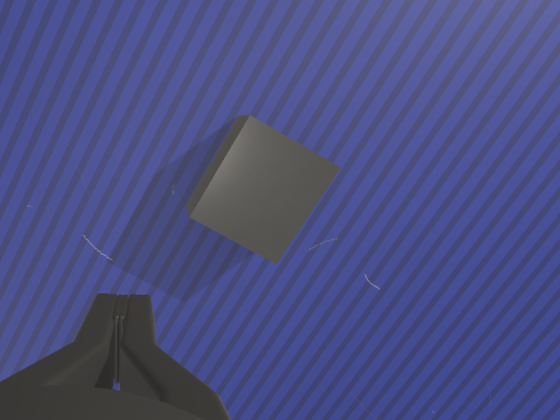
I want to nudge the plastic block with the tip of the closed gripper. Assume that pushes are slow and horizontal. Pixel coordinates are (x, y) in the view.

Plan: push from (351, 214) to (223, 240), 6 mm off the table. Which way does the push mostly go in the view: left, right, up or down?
left

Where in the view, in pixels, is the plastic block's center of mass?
(256, 187)

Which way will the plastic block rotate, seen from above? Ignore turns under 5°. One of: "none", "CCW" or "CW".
CW
